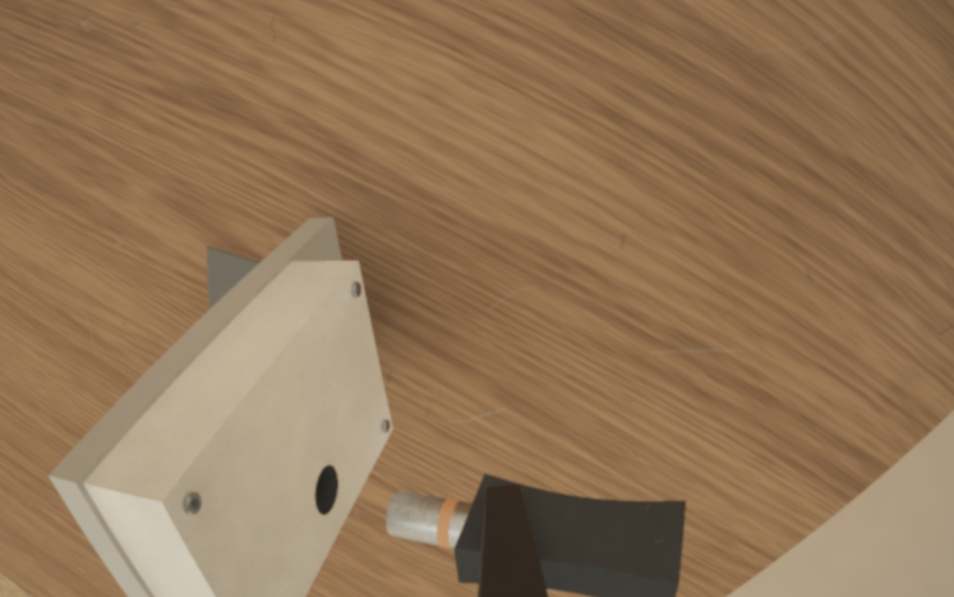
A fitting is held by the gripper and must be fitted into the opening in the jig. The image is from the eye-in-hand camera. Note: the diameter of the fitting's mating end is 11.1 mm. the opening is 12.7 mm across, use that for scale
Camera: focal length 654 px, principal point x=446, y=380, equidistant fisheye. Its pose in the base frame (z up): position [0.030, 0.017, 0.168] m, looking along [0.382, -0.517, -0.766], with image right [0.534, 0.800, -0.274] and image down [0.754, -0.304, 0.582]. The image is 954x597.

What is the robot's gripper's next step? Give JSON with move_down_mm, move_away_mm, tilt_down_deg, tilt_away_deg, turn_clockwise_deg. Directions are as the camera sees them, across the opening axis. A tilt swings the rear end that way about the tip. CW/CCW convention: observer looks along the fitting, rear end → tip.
{"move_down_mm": -3.1, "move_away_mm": 0.7, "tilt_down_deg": -2, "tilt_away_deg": 1, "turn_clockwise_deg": 0}

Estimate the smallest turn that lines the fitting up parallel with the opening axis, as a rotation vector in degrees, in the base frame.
[-2, 1, 1]

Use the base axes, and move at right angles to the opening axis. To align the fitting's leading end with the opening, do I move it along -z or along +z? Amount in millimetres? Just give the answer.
2.8 mm -z

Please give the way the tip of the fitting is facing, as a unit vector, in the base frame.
[-0.46, -0.88, -0.04]
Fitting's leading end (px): x=395, y=513
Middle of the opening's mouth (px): x=327, y=489
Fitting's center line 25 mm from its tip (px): x=497, y=531
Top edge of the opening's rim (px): x=330, y=464
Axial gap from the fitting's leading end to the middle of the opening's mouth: 19.0 mm
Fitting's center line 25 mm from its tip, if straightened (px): x=498, y=527
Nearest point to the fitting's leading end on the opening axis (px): x=398, y=500
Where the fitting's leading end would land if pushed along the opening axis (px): x=324, y=502
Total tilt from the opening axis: 2°
